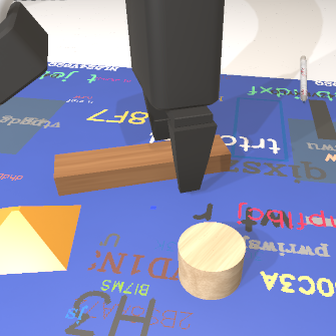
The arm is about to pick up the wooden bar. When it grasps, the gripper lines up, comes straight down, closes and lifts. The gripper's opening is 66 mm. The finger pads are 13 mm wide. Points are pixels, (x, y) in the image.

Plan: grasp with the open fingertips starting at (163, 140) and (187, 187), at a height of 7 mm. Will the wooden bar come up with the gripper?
Yes
